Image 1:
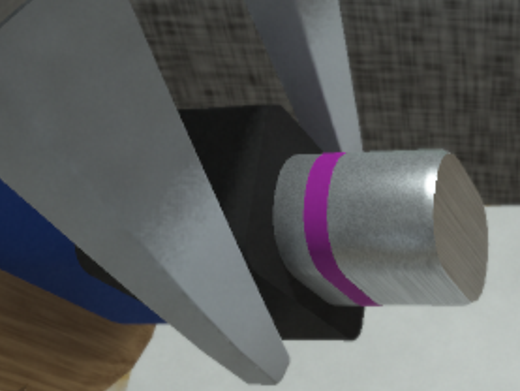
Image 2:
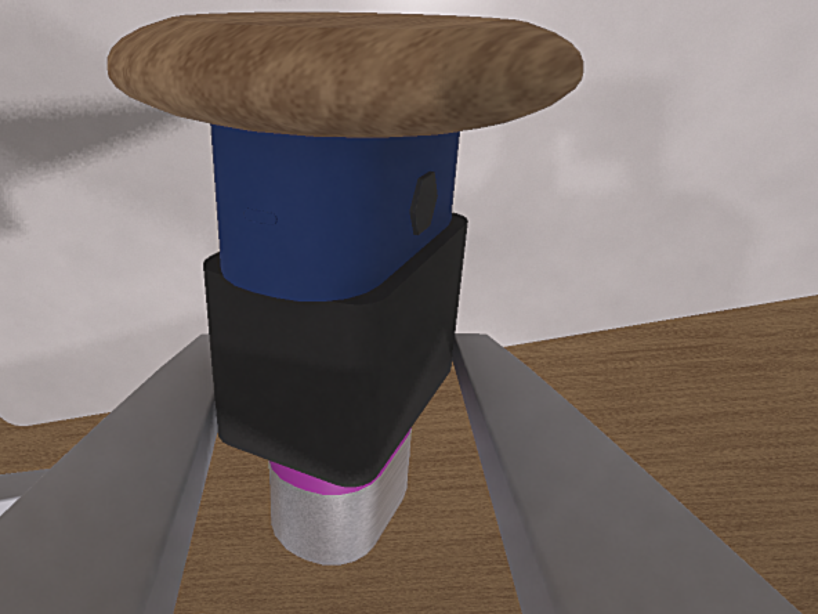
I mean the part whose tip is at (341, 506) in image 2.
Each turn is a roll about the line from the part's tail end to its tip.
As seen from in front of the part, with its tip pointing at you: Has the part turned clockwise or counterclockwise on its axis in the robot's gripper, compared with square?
Counterclockwise
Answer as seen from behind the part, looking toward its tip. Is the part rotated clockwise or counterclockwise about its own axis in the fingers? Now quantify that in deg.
28 degrees clockwise
